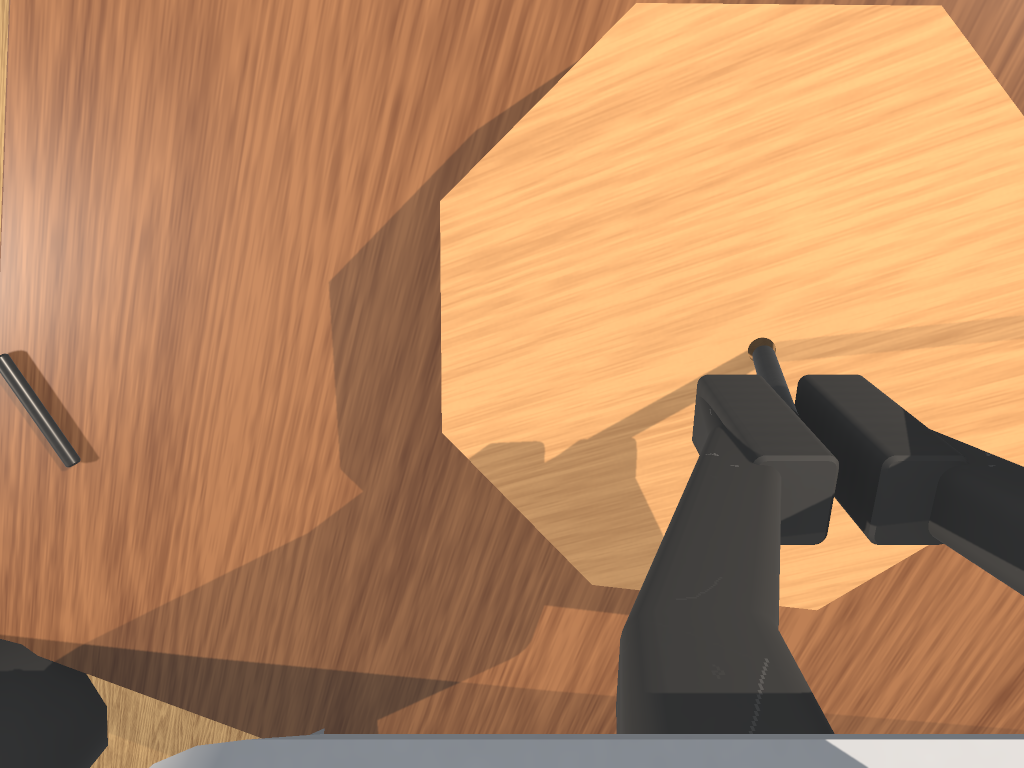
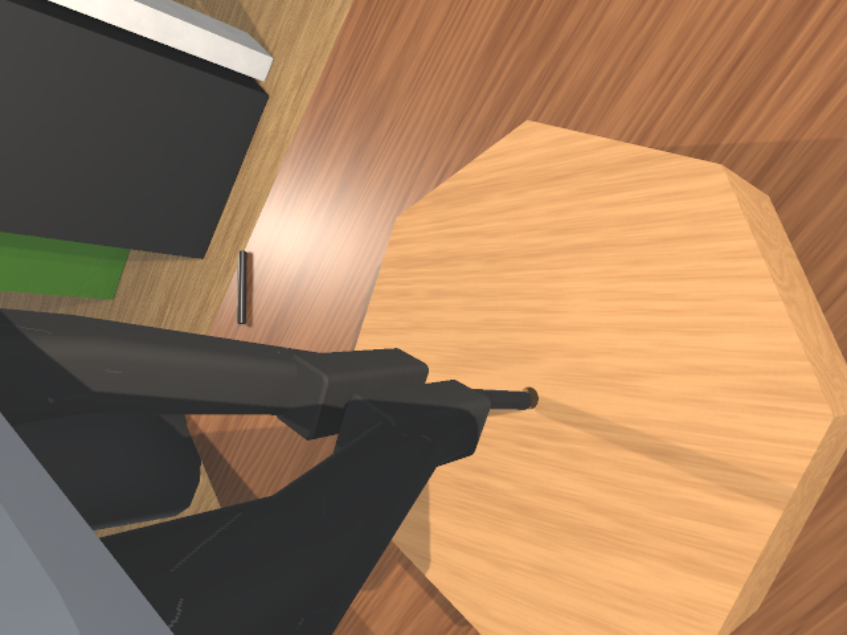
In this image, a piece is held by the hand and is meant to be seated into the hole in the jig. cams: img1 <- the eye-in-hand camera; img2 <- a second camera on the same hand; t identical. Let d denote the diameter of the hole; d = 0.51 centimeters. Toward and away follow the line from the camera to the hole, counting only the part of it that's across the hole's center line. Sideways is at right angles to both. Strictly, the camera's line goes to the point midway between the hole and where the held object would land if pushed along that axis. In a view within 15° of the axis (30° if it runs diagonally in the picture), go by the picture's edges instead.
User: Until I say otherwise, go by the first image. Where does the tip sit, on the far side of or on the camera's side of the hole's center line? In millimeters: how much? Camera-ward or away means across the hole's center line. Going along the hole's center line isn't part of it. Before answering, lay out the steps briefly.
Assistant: The first image: tip at (763, 355), hole at (761, 350)
The second image: tip at (526, 400), hole at (529, 398)
Let g be the gap along the axis, d the offset away from the first image's camera, and s the offset to the right in the first image
s ≈ -0.1 mm
In the first image it looks 0.9 mm out along the axis: 0.34 g + 0.94 d = 0.9
In the second image it looks 0.7 mm out along the axis: 0.58 g - 0.03 d - 0.82 s = 0.7
Solving: g = 1.1 mm, d = 0.6 mm
So: Far side, 0.6 mm
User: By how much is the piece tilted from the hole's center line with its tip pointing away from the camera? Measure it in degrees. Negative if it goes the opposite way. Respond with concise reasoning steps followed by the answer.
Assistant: Tip at (763, 355)
20 mm back along its center line: (774, 389)
If it were straight, that would be at (783, 393)
The difference has a component of 7.0 px towards the camera
At about 5.75 px/mm, that's 7.0 / 5.75 = 1.2 mm
Its tail end leans asin(1.2 / 20) = 3° that way, so its tip points away from the camera
So: 3
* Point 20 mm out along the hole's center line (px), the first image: (781, 387)
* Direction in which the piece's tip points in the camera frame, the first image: [0.22, -0.32, 0.92]
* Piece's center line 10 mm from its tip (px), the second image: (496, 399)
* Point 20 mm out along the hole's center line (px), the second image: (471, 401)
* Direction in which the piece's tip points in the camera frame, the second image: [0.74, 0.11, 0.66]
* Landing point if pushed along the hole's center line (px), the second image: (529, 400)
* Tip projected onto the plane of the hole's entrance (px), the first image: (762, 353)
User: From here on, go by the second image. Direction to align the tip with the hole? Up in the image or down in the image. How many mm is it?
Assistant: Up, 0.6 mm
